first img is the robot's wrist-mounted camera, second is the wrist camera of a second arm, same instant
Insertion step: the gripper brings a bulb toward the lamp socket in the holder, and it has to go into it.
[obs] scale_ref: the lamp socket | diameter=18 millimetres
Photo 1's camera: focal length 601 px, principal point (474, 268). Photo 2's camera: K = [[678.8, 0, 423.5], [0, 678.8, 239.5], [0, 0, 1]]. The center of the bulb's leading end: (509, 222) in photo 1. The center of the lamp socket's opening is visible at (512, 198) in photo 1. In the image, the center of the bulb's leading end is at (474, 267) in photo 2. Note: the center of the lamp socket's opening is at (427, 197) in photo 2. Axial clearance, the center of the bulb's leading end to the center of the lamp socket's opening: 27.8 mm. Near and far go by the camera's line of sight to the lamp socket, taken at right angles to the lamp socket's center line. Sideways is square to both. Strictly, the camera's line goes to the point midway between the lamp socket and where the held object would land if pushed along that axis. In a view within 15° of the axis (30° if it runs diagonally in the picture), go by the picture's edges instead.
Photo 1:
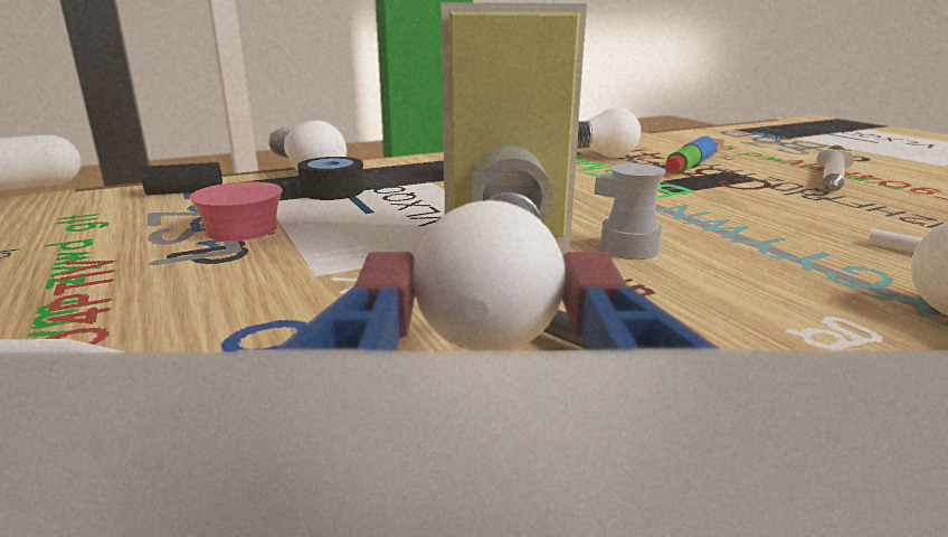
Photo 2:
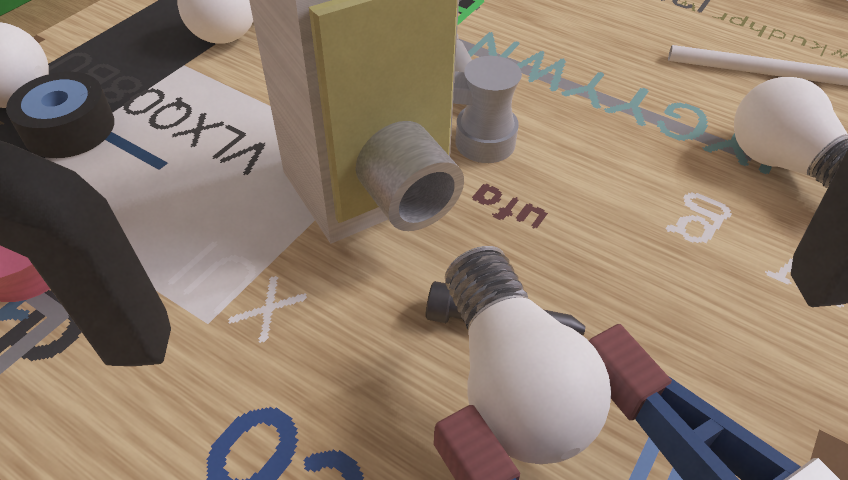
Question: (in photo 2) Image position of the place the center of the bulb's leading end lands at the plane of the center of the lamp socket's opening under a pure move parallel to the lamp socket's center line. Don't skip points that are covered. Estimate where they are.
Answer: (418, 197)
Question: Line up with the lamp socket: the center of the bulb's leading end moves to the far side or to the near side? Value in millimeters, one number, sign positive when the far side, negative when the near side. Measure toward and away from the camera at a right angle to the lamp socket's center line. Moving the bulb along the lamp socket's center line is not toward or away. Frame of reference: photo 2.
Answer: 2.7
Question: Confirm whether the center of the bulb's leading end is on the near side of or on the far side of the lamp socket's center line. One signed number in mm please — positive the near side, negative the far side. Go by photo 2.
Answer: 2.7
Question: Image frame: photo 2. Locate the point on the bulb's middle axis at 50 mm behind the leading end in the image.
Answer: (567, 447)
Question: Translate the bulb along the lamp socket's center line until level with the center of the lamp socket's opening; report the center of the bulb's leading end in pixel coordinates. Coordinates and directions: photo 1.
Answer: (503, 193)
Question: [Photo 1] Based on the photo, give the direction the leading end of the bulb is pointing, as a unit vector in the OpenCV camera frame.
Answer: [0.17, -0.38, 0.91]
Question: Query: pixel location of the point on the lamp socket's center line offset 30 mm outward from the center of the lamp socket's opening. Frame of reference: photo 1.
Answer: (521, 231)
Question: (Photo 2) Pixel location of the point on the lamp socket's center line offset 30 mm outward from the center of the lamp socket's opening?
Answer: (488, 272)
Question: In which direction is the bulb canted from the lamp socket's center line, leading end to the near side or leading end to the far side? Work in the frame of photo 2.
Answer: Far side
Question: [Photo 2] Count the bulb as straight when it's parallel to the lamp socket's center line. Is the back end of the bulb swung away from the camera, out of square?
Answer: No
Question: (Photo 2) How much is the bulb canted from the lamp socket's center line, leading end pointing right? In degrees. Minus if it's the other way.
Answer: 10
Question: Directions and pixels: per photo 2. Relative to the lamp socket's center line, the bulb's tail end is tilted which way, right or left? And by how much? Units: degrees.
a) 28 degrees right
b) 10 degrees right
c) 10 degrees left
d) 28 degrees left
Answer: c
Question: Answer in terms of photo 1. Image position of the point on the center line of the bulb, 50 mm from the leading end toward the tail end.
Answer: (477, 306)
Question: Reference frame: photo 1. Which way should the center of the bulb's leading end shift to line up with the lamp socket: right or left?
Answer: Right
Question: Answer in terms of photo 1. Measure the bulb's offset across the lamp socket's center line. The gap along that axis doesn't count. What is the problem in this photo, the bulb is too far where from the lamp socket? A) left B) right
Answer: A
